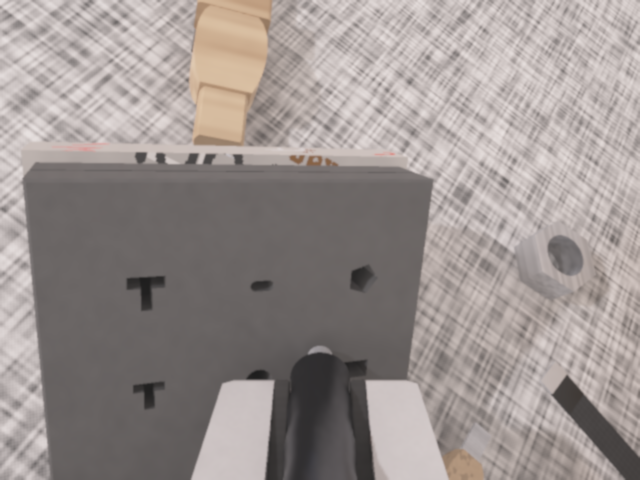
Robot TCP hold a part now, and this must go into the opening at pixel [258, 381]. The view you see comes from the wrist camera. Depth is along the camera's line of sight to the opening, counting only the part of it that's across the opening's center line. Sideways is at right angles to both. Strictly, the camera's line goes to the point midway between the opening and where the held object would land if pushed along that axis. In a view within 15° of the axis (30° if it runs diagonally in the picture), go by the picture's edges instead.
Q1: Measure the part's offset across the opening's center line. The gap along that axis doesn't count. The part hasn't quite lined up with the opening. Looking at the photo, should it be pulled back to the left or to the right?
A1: It should be pulled back to the left.
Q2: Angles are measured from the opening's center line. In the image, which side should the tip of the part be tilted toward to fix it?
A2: Left
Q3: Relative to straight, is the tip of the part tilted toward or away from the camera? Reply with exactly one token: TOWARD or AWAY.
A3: AWAY
